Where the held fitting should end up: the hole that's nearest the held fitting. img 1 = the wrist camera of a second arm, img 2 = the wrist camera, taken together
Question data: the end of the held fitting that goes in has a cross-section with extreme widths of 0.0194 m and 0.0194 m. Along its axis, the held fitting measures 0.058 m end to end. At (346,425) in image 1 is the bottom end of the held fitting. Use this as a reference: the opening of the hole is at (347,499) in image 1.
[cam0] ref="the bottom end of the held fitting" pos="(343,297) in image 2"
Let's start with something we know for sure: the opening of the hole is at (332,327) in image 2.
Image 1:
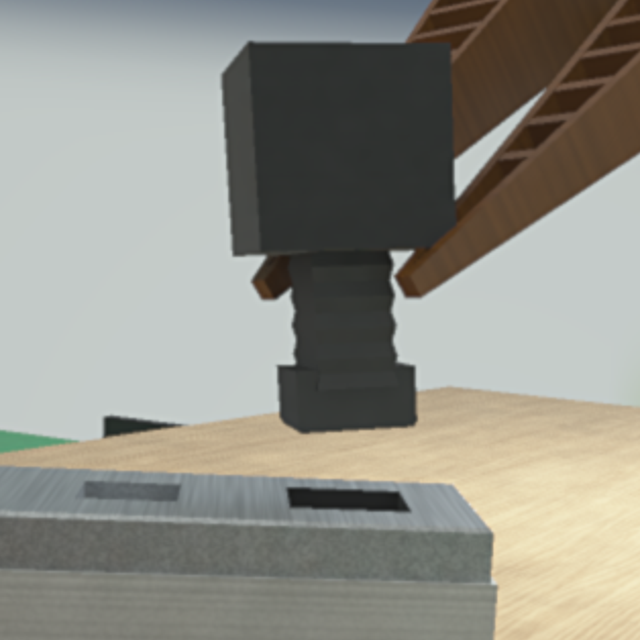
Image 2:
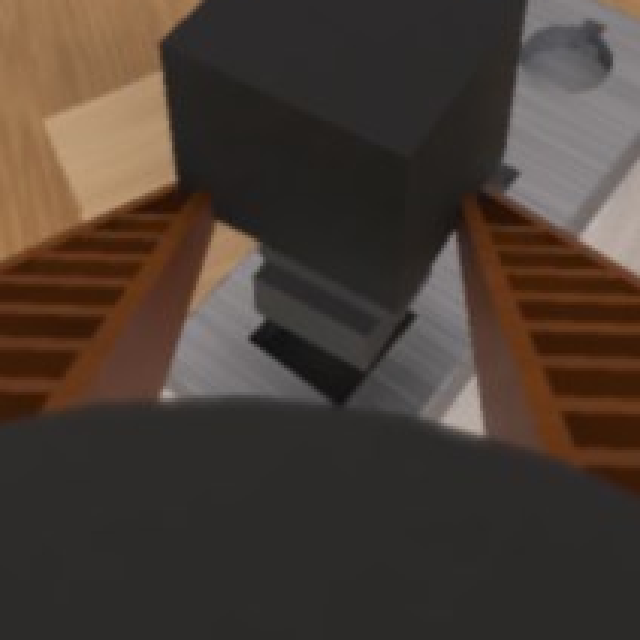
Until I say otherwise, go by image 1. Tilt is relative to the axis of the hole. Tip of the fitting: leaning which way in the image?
Right

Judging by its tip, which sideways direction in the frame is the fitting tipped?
Right

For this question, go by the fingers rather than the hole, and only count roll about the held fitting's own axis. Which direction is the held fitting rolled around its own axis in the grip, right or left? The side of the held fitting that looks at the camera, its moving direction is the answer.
left

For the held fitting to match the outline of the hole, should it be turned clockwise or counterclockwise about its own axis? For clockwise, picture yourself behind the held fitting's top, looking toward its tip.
clockwise

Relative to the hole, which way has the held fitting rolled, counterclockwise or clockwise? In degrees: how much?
counterclockwise, 7°

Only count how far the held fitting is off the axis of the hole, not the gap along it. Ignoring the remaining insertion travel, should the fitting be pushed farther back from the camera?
No.

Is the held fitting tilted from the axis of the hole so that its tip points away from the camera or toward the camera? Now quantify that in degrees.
toward, 1°
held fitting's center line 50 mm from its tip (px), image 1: (331,111)
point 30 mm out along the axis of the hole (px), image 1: (355,316)
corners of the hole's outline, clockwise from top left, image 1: (285,486), (399,491), (412,512), (289,508)
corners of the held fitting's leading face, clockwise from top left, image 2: (324,229), (426,280), (364,371), (259,314)
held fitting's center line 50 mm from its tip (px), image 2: (347,65)
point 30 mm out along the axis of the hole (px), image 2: (315,220)
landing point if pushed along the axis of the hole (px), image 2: (349,336)
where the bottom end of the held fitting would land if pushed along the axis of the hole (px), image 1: (343,495)
